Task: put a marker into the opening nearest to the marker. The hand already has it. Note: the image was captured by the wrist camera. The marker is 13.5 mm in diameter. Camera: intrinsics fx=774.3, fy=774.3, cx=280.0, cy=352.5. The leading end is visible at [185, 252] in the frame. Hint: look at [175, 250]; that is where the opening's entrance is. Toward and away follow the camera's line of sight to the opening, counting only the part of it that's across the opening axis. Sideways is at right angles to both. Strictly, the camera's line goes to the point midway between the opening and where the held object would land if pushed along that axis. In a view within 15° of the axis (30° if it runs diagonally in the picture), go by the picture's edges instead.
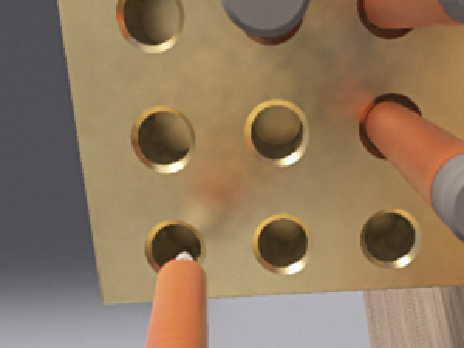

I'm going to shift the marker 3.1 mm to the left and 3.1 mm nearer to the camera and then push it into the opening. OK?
Not yet. That move goes the wrong way. Tilt the marker's back end 5 degrees to the left, pivoting on its leading end. Move the marker 3.1 mm to the left and 3.1 mm further from the camera. Then slide it straight in.
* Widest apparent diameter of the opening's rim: 52 px
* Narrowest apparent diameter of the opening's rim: 49 px
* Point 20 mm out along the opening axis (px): [166, 268]
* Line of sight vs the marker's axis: 17 degrees
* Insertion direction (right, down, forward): [-0.01, -0.38, 0.92]
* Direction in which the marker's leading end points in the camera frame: [-0.09, -0.41, 0.91]
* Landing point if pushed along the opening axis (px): [188, 245]
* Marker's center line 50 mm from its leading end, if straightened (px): [162, 307]
